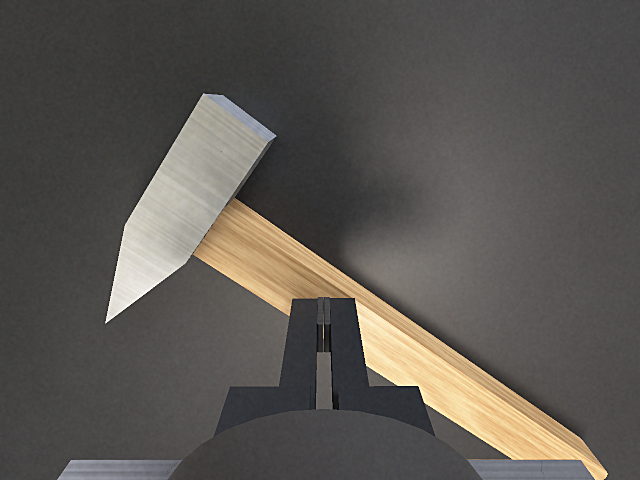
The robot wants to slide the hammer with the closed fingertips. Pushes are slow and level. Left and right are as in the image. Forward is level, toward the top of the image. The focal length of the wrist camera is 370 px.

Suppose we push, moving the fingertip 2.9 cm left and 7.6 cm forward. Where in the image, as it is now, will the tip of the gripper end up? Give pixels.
[232, 98]

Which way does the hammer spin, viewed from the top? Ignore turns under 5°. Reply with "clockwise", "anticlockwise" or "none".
anticlockwise
